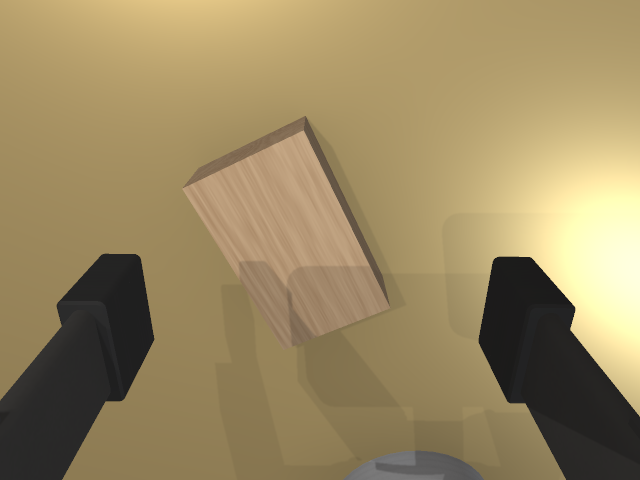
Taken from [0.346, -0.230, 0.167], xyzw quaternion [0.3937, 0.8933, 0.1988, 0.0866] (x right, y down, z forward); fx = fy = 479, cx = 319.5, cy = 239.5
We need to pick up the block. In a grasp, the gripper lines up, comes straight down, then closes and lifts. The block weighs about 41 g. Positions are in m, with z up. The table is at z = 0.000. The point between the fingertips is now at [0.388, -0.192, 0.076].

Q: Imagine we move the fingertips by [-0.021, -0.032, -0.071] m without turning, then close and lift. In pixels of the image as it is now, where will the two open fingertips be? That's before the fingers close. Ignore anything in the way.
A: [172, 83] and [403, 85]

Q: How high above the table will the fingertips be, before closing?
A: 0.005 m

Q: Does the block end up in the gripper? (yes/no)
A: no
